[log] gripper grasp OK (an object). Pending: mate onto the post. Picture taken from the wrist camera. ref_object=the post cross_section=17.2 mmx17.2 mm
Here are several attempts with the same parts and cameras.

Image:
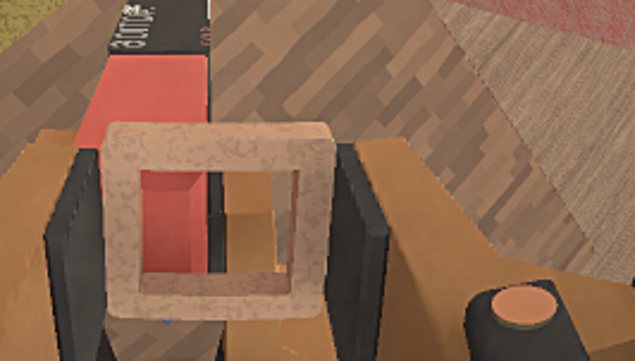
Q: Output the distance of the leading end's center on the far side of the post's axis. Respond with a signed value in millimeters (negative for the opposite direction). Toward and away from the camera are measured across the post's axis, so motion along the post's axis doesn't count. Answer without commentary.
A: -4
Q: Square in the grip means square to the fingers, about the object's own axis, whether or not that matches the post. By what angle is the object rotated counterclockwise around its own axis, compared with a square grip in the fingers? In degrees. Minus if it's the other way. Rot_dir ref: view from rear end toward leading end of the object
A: -2
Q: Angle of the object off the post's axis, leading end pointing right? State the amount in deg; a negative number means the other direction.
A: 0
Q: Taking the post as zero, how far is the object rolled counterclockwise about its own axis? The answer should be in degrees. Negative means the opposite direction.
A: -2

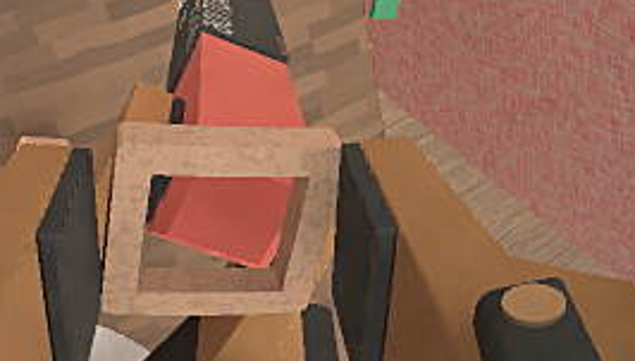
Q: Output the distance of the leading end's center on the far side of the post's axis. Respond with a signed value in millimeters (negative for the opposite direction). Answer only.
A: -3
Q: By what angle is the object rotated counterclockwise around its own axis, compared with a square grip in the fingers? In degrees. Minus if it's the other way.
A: -9
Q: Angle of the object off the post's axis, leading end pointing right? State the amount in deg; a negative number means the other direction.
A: -9
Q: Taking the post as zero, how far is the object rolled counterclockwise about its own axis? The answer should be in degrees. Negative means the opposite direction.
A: 16

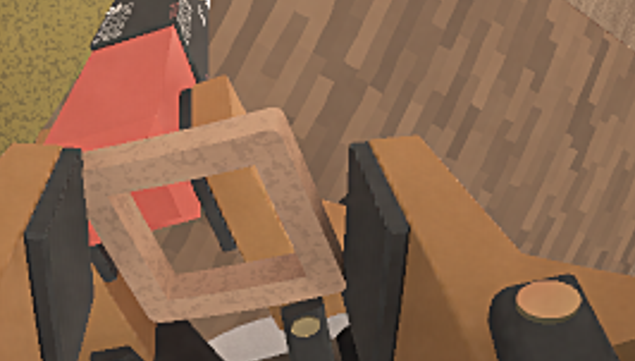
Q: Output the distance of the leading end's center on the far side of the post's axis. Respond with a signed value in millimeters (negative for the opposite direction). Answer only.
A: -5
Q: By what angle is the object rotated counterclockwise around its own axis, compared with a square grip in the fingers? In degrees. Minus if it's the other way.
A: 21
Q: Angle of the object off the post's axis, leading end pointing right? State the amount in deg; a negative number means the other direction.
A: 8
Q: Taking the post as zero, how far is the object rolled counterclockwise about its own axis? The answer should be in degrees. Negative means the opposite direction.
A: 1

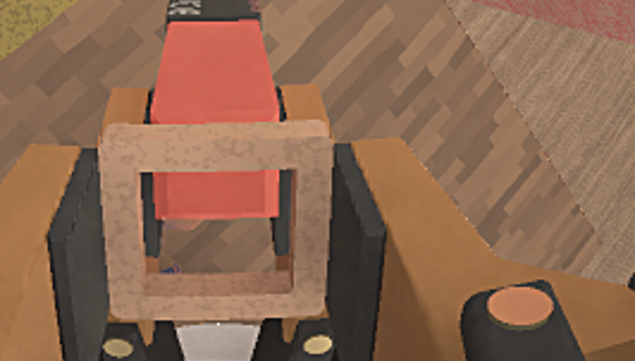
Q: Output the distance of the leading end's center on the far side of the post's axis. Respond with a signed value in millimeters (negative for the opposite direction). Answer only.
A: 0
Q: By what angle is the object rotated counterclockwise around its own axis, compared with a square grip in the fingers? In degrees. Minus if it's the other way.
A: 0
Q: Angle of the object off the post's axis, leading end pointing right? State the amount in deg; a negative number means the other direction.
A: 0
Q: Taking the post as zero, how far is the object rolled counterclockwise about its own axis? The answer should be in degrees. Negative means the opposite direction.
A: 0

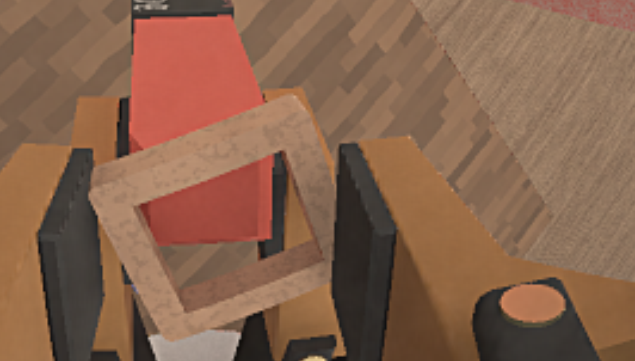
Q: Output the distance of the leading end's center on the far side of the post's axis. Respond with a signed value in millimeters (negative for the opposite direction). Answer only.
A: 2
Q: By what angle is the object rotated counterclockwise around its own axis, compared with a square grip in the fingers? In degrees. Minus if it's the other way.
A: 18
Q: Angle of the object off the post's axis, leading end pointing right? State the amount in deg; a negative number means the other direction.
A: -6
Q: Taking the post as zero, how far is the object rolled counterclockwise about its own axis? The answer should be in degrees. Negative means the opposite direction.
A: 18

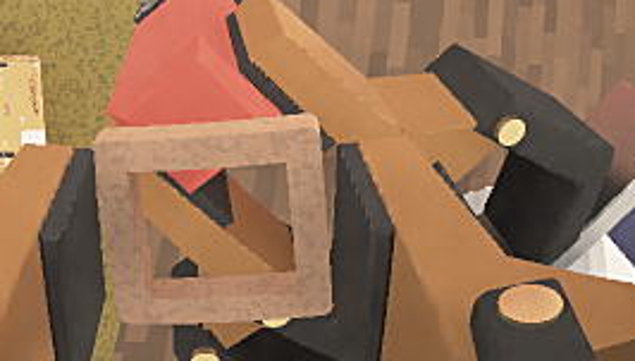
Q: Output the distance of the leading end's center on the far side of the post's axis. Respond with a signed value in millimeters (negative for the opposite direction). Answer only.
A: 7
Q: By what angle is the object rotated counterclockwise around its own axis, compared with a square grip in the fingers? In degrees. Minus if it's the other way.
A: 5
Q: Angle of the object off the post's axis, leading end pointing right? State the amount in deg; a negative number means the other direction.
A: 5
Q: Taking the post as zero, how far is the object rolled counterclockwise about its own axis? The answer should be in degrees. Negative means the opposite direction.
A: -35

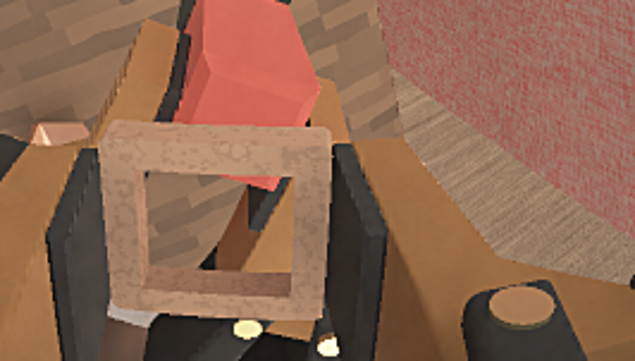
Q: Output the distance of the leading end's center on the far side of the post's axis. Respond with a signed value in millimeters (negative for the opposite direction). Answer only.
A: 5
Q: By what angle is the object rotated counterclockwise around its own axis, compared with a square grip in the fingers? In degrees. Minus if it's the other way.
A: 0
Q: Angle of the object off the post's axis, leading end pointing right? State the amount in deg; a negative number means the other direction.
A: 7
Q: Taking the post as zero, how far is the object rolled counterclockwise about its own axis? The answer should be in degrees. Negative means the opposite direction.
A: 21

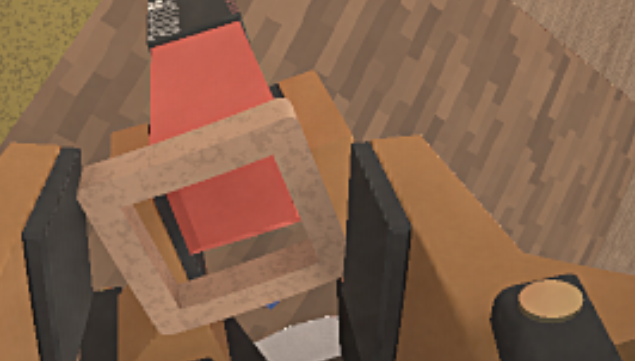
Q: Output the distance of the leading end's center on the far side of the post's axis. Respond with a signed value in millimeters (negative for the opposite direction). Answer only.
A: -1
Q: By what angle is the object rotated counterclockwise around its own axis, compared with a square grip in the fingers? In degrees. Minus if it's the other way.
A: 20
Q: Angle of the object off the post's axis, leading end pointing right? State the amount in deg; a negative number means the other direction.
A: 0
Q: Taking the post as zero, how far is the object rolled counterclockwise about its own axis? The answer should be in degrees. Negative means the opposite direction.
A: 4
